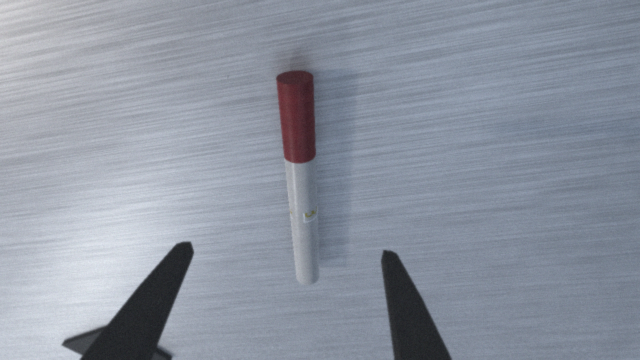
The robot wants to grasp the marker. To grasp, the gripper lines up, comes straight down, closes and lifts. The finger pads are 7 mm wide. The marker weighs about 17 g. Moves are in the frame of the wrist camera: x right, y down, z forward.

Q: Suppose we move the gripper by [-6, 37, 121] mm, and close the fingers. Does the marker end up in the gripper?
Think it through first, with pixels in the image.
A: Open fingertips: [250, 266] and [340, 270]
Their height above the table: 6 mm
Way in: clear.
The fingers overlap it by 10 mm from their tips.
Width at the pads: 15 mm
Once gripped, the pads press on it head-on.
Weight: about 17 g
Center of mass: [302, 198], 66 mm horizontally from the middle of where it's gripped
The pads can hold that.
Answer: Yes.

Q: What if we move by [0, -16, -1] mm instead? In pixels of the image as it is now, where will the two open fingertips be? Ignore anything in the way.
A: [191, 197] and [382, 205]

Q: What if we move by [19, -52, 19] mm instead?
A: [261, 102] and [422, 109]
